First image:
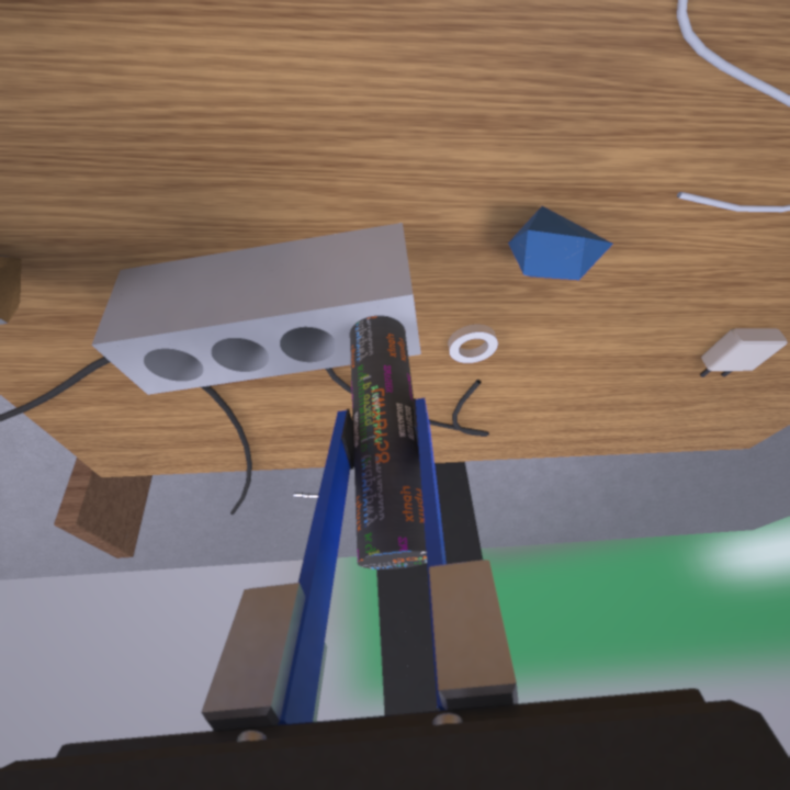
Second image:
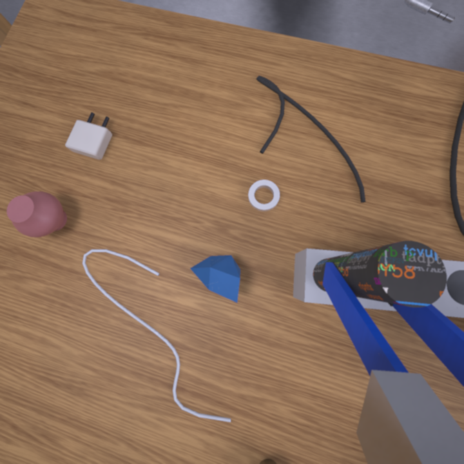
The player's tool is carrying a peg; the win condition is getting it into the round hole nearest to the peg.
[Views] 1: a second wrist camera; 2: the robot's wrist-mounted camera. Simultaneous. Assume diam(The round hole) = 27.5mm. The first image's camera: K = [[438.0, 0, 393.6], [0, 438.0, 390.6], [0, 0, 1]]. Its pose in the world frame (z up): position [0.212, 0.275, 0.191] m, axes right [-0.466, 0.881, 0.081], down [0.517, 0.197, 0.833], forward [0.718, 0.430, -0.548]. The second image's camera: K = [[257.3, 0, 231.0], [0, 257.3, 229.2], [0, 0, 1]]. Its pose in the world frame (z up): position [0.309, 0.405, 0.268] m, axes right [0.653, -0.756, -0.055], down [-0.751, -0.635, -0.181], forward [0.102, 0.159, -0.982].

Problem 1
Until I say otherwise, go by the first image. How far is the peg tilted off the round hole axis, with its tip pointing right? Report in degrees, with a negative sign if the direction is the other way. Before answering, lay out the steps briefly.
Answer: Tip at (377, 335)
50 mm back along its center line: (384, 425)
If it were straight, that would be at (385, 425)
The difference has a component of 0.1 px left
At about 2.36 px/mm, that's 0.1 / 2.36 = 0.0 mm
Its tail end leans asin(0.0 / 50) = 0° that way
=> 0
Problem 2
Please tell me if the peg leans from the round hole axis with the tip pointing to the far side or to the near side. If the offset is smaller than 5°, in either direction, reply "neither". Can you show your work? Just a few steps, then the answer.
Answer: Tip at (377, 335)
50 mm back along its center line: (384, 425)
If it were straight, that would be at (385, 425)
The difference has a component of 0.0 px to the far side
At about 1.14 px/mm, that's 0.0 / 1.14 = 0.0 mm
Its tail end leans asin(0.0 / 50) = 0° that way
=> neither
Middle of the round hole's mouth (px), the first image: (377, 335)
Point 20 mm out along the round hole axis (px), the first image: (380, 368)
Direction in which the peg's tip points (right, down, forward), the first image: [-0.08, -0.83, 0.55]
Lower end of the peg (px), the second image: (330, 275)
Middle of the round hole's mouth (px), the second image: (330, 275)
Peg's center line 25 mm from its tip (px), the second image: (341, 274)
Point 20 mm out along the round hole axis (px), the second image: (338, 275)
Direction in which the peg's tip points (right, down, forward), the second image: [0.05, 0.18, 0.98]
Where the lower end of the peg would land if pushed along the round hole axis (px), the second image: (330, 275)
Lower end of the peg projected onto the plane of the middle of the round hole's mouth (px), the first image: (377, 335)
